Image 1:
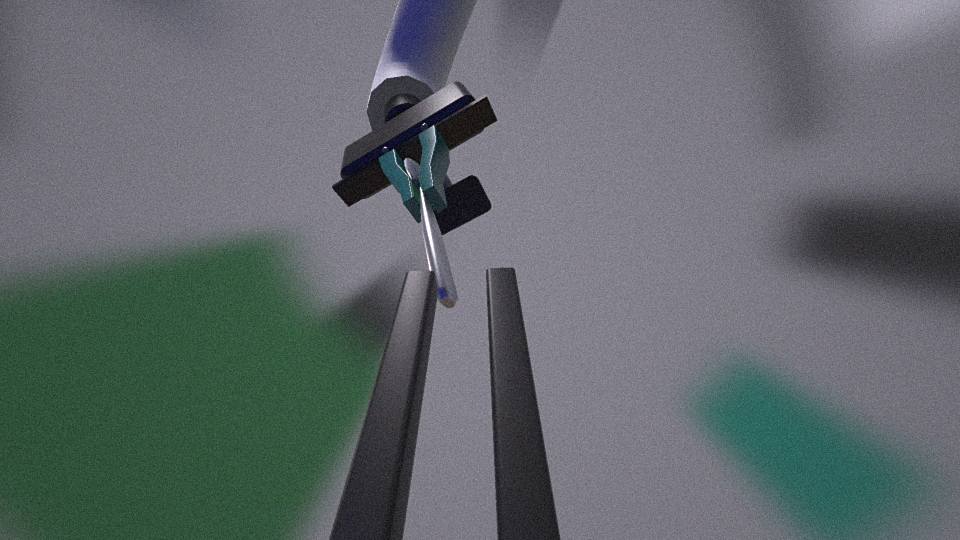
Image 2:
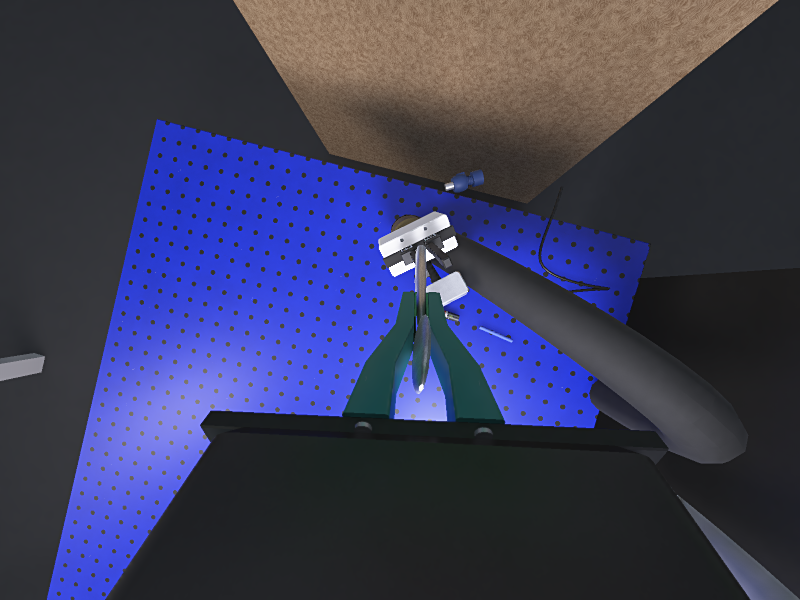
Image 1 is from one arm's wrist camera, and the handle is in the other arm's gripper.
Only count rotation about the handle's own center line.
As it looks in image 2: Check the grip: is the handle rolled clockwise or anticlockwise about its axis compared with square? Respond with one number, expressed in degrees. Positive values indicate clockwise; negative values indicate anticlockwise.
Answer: +11

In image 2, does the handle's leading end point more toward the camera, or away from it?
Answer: away
